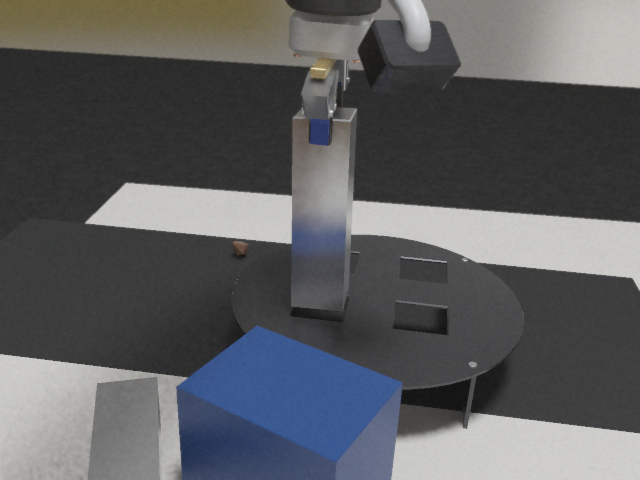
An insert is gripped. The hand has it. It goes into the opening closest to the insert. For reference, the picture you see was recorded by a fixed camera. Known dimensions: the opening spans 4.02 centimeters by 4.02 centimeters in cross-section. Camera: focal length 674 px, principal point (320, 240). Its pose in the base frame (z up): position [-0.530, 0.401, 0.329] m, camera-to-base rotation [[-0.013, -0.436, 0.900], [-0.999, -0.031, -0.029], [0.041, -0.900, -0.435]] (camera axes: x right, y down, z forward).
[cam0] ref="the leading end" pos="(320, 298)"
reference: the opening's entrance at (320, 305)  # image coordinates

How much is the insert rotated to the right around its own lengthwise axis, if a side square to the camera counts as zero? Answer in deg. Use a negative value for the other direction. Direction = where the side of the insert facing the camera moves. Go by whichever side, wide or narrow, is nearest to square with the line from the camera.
-8

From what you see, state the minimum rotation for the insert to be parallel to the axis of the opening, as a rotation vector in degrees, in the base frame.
[1, -3, 0]

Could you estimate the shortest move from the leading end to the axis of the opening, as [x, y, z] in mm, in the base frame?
[-0.1, 0.0, 0.0]

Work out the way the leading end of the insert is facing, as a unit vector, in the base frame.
[-0.05, -0.02, -1.00]

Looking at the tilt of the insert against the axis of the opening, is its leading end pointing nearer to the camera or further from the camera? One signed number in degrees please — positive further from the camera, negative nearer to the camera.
-3

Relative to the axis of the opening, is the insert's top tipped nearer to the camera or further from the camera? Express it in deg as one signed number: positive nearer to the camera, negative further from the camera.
-3
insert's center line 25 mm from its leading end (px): (321, 269)
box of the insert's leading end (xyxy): [292, 285, 347, 311]
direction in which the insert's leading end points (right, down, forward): [-0.03, 0.92, 0.39]
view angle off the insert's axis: 62°

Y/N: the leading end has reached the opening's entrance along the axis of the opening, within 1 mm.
no
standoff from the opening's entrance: 6 mm
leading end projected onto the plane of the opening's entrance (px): (320, 304)
